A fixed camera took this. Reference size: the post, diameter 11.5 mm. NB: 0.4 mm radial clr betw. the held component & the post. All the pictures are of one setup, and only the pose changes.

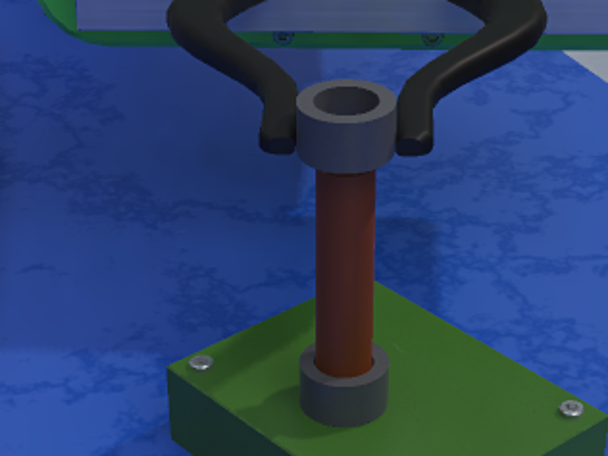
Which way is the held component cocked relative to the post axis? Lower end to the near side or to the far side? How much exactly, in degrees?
0.0 degrees

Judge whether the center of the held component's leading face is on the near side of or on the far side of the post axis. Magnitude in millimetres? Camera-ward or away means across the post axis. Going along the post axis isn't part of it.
0.0 mm
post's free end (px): x=345, y=162
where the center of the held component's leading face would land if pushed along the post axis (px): x=345, y=162

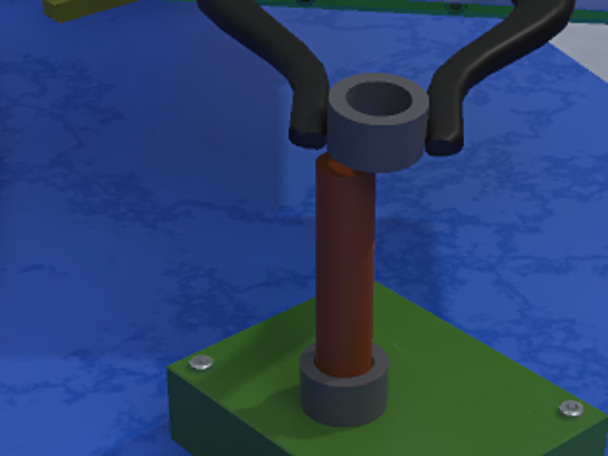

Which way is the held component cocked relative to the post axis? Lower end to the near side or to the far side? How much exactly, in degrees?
far side, 5.2 degrees

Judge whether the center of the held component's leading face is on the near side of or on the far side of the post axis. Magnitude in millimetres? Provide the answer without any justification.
far side, 1.1 mm
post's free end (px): x=345, y=162
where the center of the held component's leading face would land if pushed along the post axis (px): x=374, y=160
